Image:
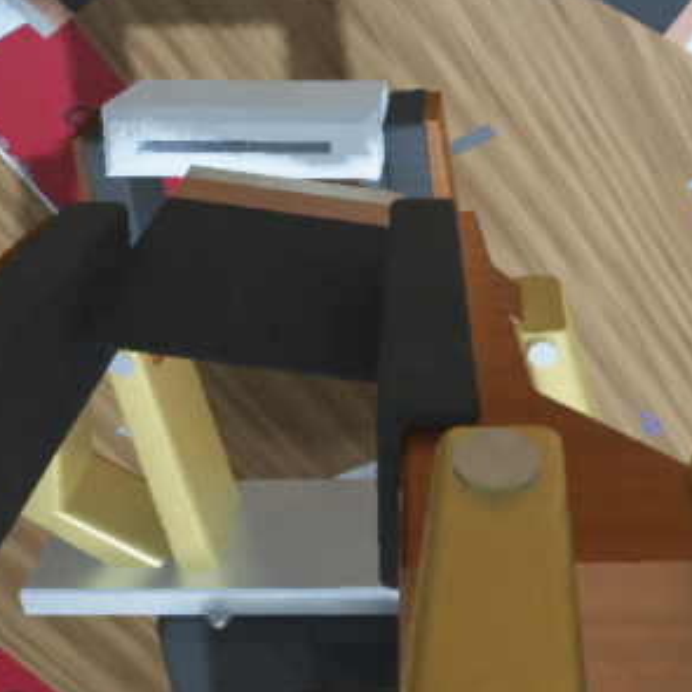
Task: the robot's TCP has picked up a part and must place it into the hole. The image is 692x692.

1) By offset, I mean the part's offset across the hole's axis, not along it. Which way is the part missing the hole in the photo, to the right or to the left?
It's missing it to the right.

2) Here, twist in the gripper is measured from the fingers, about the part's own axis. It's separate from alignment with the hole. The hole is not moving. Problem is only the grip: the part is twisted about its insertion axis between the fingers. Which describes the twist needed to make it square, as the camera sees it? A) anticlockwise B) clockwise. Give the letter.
A

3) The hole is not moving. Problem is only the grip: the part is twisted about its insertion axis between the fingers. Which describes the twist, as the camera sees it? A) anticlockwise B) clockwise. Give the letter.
B

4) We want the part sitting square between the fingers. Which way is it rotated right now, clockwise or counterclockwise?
Right now it's rotated clockwise, by 9°.

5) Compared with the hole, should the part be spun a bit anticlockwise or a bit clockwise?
anticlockwise

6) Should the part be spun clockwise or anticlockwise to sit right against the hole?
anticlockwise

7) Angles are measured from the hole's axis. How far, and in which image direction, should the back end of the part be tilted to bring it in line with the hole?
4° to the left
